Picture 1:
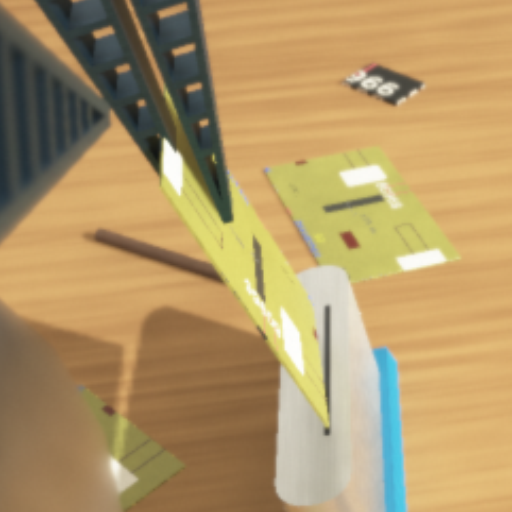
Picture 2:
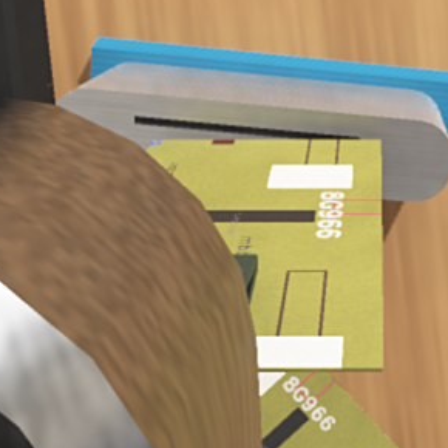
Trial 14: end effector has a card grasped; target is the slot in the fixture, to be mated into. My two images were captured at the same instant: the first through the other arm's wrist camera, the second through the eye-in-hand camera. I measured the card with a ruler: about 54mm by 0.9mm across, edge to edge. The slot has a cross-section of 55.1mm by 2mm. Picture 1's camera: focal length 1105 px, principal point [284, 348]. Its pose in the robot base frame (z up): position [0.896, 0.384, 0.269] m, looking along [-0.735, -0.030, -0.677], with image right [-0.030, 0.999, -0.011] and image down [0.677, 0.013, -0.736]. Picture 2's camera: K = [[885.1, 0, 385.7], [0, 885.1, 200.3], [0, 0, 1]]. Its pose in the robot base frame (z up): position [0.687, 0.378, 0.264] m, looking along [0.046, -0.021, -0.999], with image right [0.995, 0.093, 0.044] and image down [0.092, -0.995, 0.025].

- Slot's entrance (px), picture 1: [327, 366]
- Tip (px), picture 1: [319, 361]
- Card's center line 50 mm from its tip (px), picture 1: [235, 234]
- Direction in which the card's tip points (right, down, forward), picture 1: [0.45, 0.66, 0.60]
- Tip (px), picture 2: [267, 141]
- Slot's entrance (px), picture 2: [247, 130]
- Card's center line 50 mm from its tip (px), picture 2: [237, 249]
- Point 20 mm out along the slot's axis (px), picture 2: [235, 150]
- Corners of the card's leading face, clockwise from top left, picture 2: [158, 139], [375, 139], [375, 142], [159, 143]
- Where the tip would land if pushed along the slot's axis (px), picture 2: [270, 134]
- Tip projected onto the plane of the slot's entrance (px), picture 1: [326, 379]

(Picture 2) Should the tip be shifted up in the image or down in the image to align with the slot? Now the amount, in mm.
Up, 0.9 mm

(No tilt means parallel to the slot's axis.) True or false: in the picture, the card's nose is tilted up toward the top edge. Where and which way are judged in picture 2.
True

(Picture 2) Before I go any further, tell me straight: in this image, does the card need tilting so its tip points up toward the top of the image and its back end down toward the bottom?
No

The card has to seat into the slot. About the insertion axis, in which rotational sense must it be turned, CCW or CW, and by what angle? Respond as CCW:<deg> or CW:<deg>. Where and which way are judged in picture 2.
CW:6

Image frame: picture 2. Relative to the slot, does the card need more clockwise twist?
Yes.
